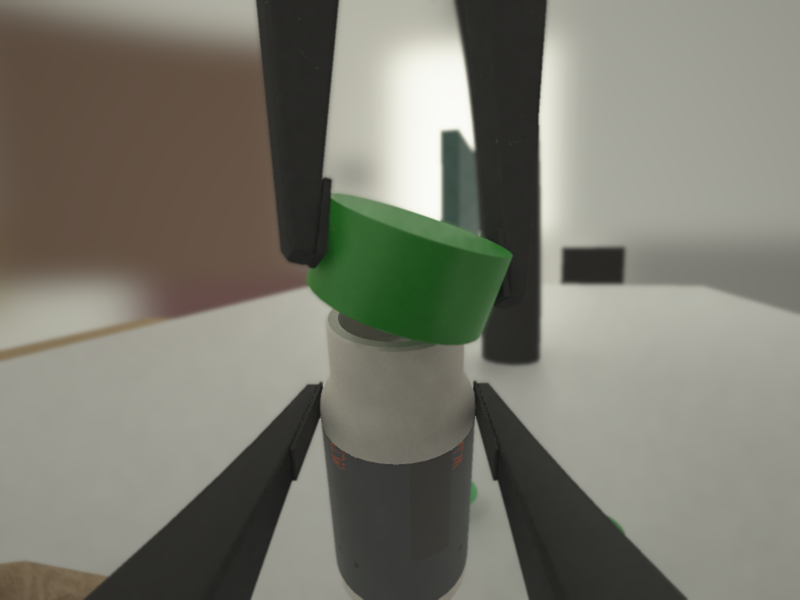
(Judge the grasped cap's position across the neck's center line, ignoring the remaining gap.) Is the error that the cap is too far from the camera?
No
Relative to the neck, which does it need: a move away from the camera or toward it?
away
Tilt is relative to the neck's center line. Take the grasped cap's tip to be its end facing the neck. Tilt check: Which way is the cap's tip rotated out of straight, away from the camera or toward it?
The tip is rotated 7° toward the camera.
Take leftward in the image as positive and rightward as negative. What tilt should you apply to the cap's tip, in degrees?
-19°
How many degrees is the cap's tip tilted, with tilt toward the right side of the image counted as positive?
-19°
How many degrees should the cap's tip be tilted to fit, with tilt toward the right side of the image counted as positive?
19°
